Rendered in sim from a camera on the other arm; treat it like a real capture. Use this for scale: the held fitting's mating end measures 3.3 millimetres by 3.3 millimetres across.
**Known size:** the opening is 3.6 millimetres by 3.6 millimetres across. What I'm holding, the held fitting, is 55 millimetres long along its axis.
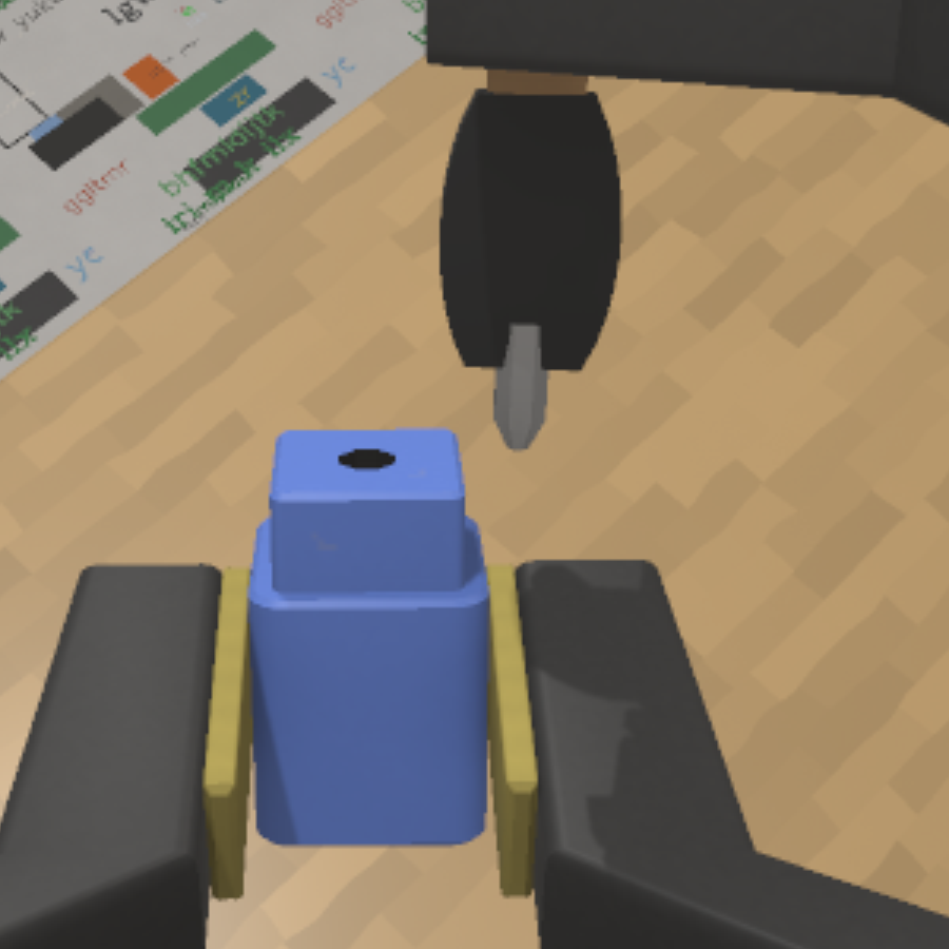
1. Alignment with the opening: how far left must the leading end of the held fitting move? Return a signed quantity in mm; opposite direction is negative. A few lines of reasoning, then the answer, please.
Leading end at x=517, y=446, opening at x=367, y=459
Gap along the axis ≈ 0.8 mm
Pushed straight in, it lands at x=517, y=458
Its miss has a component of 150.4 px right
Scale that way ≈ 15.64 px/mm
Offset = 150.4 / 15.64 = 9.6 mm
Final answer: 9.6
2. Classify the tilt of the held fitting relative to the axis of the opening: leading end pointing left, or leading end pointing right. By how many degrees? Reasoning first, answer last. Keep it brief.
Leading end at x=517, y=446
20 mm back along its center line: x=534, y=135
If it were straight, that would be at x=522, y=135
The difference has a component of 11.4 px right
At about 16.64 px/mm, that's 11.4 / 16.64 = 0.7 mm
Its rear end leans asin(0.7 / 20) = 2° that way, so its leading end points left
Final answer: 2° left
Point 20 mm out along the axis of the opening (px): x=363, y=150
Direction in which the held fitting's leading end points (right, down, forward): [-0.02, 0.95, 0.32]
